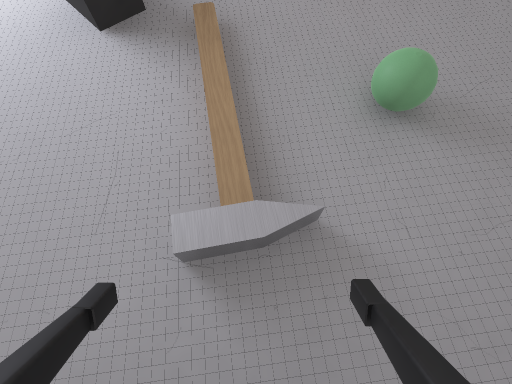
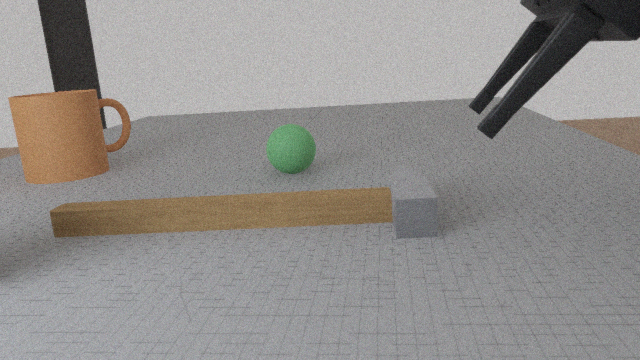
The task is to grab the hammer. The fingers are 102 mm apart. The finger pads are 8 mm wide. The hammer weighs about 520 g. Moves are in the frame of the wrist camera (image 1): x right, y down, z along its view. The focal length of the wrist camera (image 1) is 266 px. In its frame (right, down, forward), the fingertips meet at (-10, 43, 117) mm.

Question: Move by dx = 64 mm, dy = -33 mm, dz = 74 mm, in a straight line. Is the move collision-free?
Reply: No
